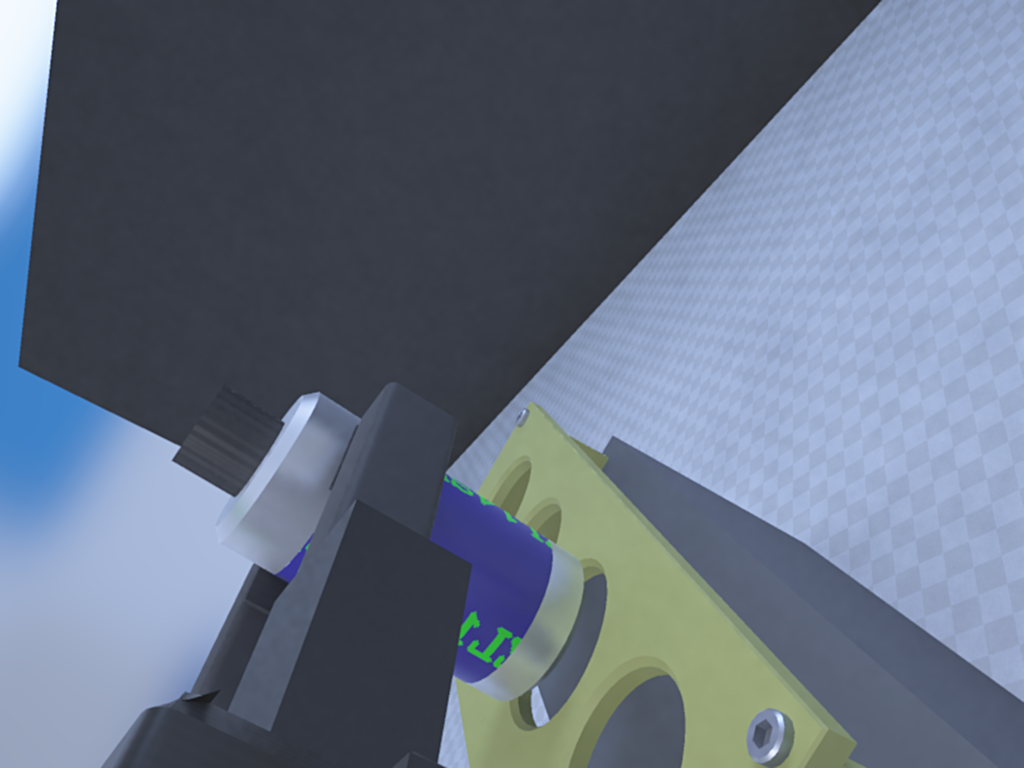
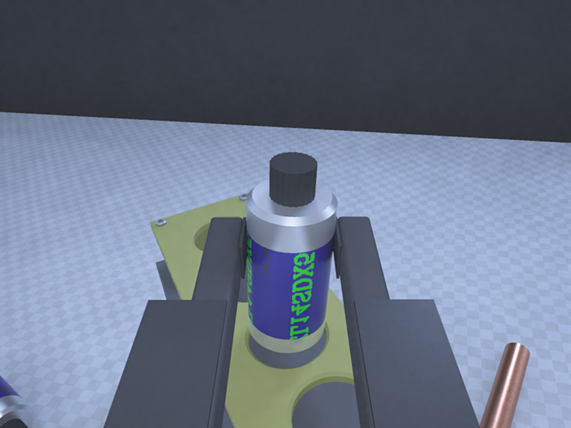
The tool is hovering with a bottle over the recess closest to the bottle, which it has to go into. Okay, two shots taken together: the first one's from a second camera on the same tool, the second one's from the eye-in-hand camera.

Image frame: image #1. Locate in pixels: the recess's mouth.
(556, 640)

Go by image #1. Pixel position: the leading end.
(541, 629)

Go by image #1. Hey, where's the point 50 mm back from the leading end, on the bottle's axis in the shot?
(318, 495)

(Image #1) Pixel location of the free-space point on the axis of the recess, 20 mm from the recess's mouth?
(466, 596)

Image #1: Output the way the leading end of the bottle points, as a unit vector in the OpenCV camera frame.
[0.79, 0.55, 0.26]

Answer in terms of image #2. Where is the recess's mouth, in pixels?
(287, 334)

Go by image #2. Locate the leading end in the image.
(286, 326)

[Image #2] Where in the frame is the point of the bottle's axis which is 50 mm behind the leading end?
(290, 224)

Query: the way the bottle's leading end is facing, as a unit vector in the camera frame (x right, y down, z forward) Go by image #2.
[-0.03, 0.83, 0.55]

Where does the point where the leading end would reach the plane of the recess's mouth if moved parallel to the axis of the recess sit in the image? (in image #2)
(286, 332)

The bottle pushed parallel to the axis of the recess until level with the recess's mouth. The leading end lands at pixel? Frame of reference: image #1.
(556, 636)

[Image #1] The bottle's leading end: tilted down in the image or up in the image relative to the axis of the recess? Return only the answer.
Down

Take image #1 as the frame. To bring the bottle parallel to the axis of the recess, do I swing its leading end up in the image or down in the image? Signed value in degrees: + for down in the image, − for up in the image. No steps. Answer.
-4

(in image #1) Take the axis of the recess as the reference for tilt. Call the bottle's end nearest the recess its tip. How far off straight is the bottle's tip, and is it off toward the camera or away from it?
4°, away from the camera

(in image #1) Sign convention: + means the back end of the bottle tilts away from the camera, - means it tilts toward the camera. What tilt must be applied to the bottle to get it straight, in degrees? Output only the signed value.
+4

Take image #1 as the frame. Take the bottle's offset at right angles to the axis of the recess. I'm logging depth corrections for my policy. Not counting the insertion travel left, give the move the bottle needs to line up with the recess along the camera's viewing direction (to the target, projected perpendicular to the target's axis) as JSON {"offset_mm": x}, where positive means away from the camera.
{"offset_mm": -1}

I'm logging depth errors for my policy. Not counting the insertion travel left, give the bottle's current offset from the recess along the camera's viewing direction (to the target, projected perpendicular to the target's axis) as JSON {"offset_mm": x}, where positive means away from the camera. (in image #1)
{"offset_mm": 1}

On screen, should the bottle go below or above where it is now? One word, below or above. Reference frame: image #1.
below

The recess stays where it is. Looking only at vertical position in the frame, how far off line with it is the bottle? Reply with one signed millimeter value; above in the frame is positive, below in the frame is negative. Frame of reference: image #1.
+1 mm

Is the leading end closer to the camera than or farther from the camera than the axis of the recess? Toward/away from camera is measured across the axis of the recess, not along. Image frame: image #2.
Farther
